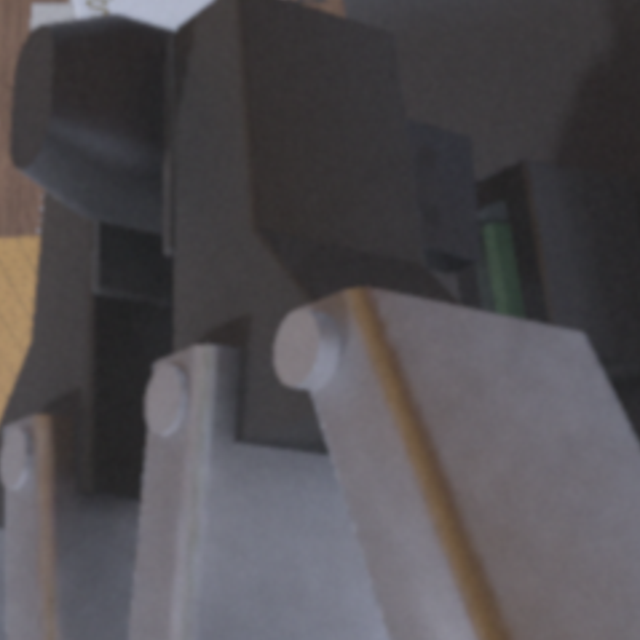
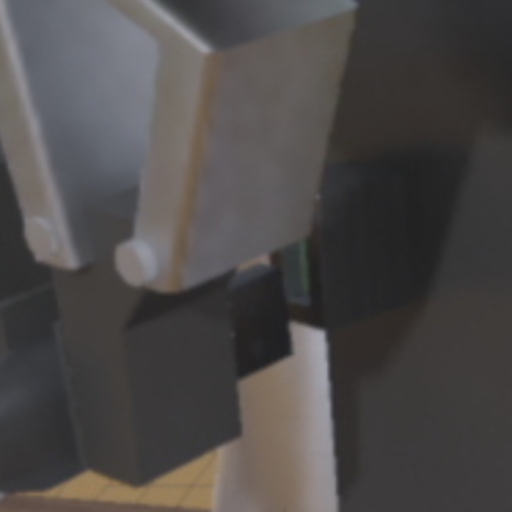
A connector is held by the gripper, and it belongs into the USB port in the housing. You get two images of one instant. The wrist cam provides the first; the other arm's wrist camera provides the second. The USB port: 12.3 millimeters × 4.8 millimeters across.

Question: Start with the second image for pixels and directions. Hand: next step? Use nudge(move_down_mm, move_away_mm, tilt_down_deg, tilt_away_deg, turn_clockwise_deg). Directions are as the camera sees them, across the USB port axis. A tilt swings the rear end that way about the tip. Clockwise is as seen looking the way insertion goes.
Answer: nudge(-5.5, -2.2, -6, 0, -1)
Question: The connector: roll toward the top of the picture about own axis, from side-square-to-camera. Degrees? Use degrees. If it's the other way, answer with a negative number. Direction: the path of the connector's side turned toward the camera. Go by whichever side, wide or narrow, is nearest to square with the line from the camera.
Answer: -27
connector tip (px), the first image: (461, 205)
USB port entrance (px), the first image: (496, 272)
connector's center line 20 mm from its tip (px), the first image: (279, 159)
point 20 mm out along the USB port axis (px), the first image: (323, 251)
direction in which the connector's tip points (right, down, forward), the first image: [0.84, 0.22, 0.50]
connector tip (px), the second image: (277, 308)
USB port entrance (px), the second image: (293, 257)
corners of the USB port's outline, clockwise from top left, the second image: (277, 207), (302, 214), (309, 307), (285, 300)
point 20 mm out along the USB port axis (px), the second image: (159, 297)
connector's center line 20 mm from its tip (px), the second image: (147, 367)
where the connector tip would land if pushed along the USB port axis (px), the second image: (297, 301)
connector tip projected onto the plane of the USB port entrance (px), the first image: (486, 209)
